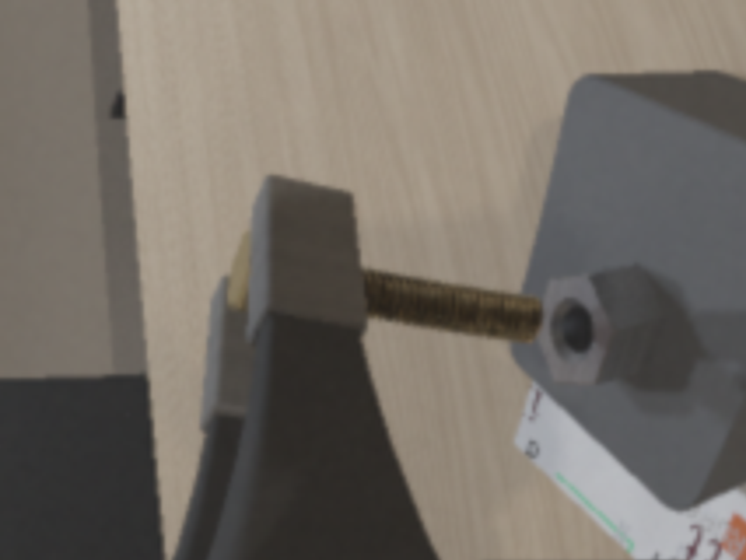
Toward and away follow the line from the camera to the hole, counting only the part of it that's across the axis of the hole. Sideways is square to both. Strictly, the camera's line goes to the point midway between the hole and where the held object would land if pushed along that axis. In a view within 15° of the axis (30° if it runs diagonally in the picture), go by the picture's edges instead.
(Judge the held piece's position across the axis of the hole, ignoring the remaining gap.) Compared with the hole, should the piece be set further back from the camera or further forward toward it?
Further back
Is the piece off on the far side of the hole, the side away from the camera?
No
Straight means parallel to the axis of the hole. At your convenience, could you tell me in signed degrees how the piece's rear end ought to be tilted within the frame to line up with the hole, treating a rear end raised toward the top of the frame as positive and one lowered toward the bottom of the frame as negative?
-17°
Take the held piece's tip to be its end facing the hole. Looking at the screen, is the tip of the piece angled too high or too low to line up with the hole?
Too low
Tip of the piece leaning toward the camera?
Yes
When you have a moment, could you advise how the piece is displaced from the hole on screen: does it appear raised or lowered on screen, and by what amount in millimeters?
Raised, 3.1 mm
